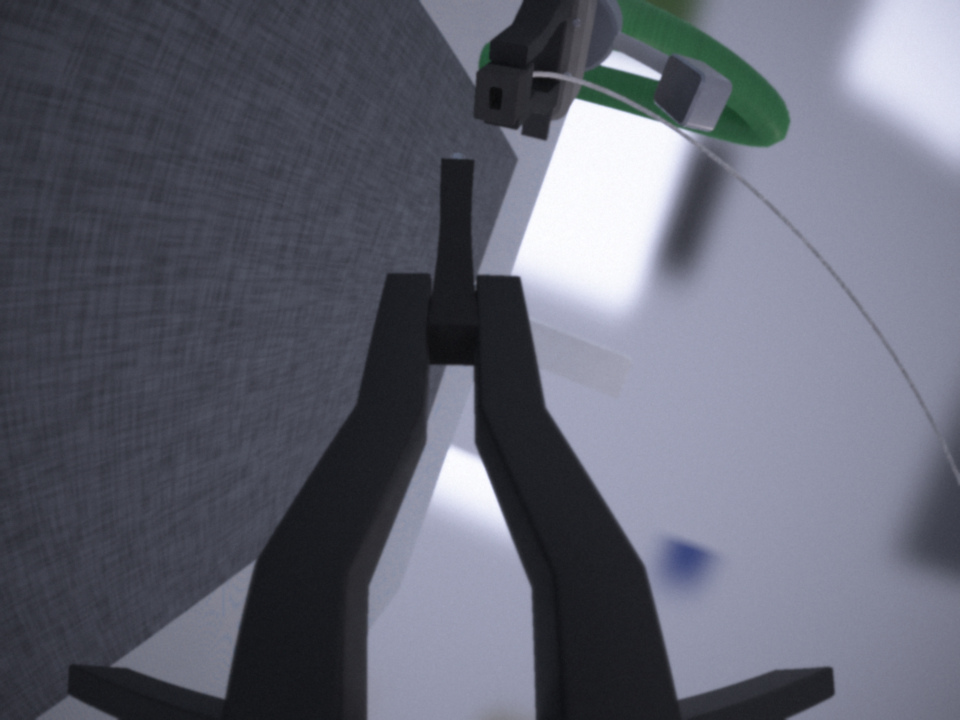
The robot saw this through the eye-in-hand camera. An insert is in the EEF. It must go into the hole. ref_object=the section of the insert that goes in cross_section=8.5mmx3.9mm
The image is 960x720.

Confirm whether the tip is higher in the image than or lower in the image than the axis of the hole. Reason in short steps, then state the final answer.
Tip at (457,161), hole at (495,98)
Gap along the axis ≈ 49.4 mm
Pushed straight in, it lands at (505,106)
Its miss has a component of 6.3 px toward the bottom of the picture
Scale that way ≈ 2.32 px/mm
Offset = 6.3 / 2.32 = 2.7 mm
So: Lower
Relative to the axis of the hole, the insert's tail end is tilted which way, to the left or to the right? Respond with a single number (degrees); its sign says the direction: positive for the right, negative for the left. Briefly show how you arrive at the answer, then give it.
Tip at (457,161)
50 mm back along its center line: (453,277)
If it were straight, that would be at (375,265)
The difference has a component of 73.5 px to the right
At about 4.17 px/mm, that's 73.5 / 4.17 = 17.6 mm
Its tail end leans asin(17.6 / 50) = 21° that way, so its tip points to the left
So: +21
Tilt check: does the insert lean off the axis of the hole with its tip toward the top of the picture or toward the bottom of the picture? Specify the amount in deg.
Up, 1°
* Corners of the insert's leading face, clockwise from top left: (453,152), (462,153), (461,170), (452,169)
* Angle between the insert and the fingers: 0°
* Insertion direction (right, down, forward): [0.33, -0.76, 0.56]
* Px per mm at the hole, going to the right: 2.5
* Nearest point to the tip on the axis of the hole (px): (444,152)
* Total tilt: 21°
